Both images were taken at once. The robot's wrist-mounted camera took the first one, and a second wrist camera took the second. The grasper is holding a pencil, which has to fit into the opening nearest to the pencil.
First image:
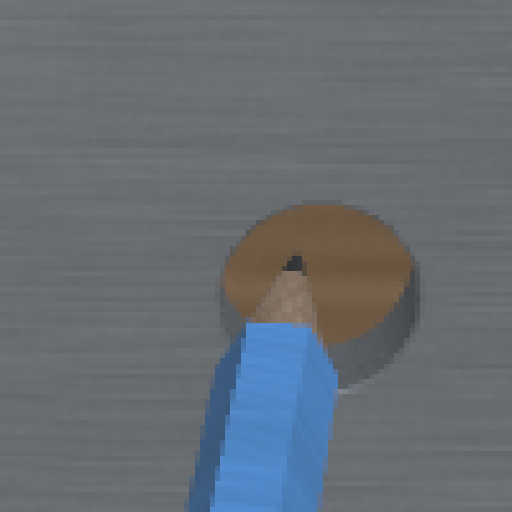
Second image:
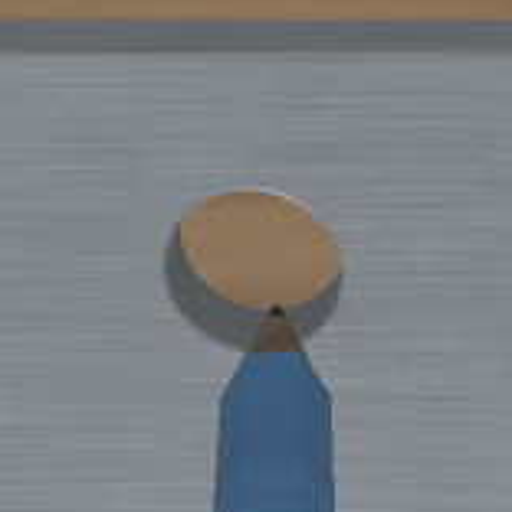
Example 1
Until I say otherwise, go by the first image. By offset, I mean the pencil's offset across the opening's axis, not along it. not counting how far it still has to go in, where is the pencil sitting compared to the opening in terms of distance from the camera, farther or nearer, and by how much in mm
nearer, 3.2 mm
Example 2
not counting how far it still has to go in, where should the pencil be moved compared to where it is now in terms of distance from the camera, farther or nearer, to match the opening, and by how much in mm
farther, 3.2 mm
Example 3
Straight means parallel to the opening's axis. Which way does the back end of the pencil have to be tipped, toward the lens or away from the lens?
Toward the lens
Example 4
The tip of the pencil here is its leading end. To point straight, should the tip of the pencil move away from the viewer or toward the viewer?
away
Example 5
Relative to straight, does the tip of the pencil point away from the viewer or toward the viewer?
toward
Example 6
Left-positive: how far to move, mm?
-1.3 mm
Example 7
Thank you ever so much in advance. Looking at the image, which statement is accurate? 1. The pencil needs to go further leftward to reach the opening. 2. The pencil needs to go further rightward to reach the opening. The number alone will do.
2
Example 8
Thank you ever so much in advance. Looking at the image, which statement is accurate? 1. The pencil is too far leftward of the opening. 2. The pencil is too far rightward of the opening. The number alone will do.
1
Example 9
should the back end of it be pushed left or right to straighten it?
right
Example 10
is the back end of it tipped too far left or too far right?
left
